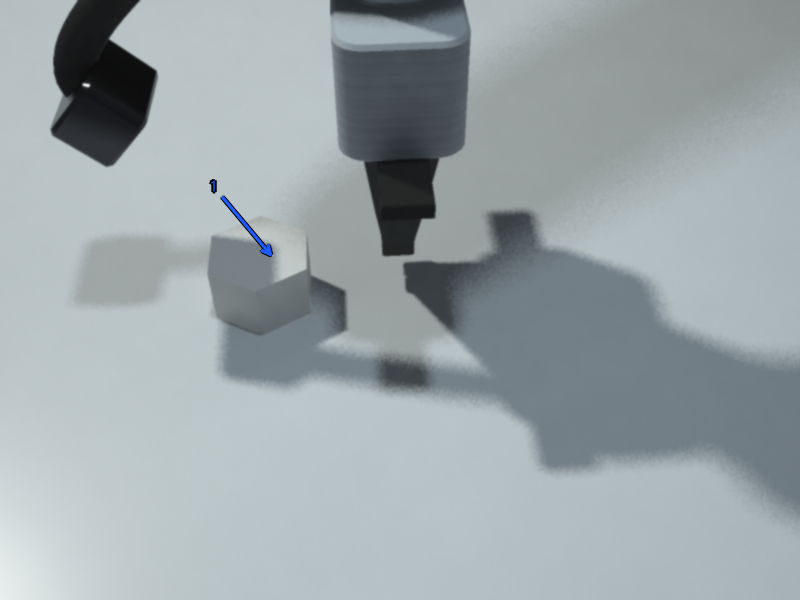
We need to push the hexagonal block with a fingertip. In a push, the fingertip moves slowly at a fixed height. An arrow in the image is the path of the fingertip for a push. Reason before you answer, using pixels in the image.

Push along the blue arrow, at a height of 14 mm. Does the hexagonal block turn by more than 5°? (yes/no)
Center of mass: (261, 274)
Path: (222, 197) to (270, 254)
Looking along the push, its line passes 8 mm left of the center of mass.
Pushing on the left turns it clockwise.
Answer: yes
